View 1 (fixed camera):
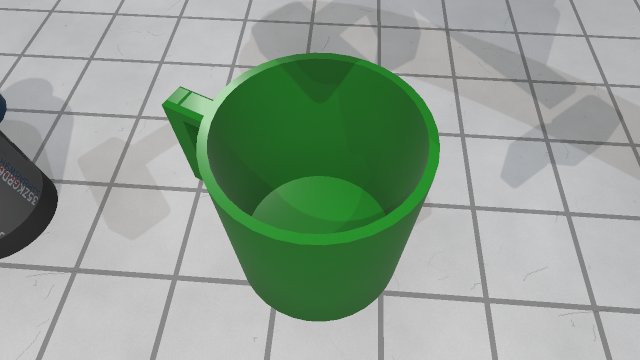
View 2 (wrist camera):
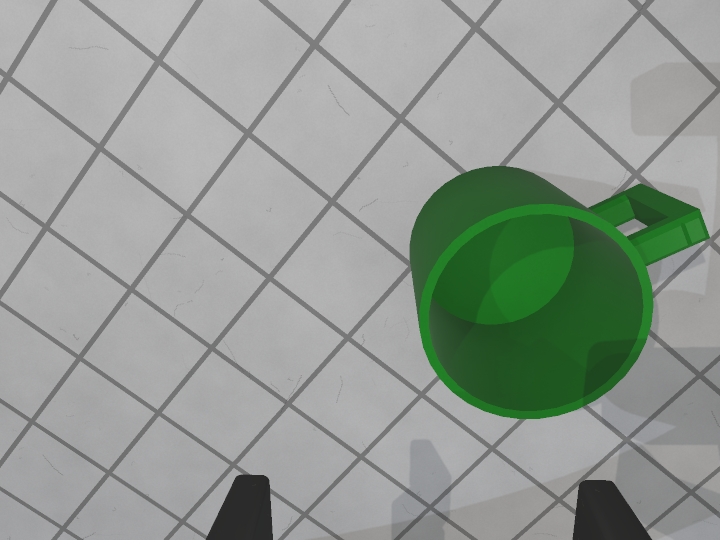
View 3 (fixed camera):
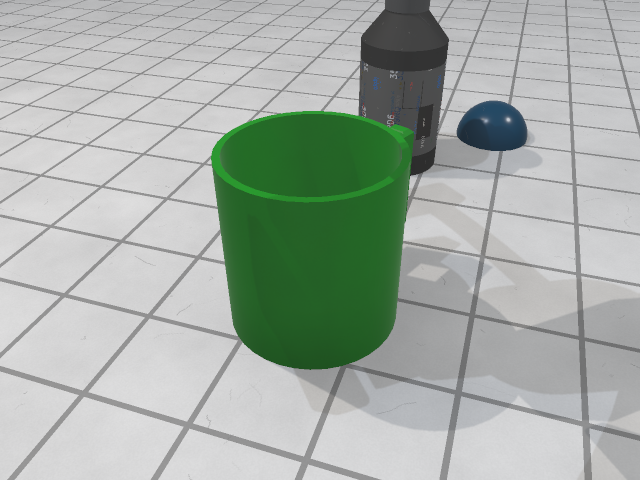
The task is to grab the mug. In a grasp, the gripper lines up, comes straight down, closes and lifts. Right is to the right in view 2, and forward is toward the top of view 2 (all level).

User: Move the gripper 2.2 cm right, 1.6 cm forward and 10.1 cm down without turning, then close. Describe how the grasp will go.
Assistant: It's held firmly, and lifts cleanly.

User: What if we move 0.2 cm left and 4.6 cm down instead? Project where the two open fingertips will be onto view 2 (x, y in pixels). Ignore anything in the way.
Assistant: (290, 416) and (526, 419)

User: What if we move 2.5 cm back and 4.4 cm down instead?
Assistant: (297, 487) and (527, 490)

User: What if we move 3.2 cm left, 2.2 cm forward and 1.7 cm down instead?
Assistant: (160, 400) and (442, 403)
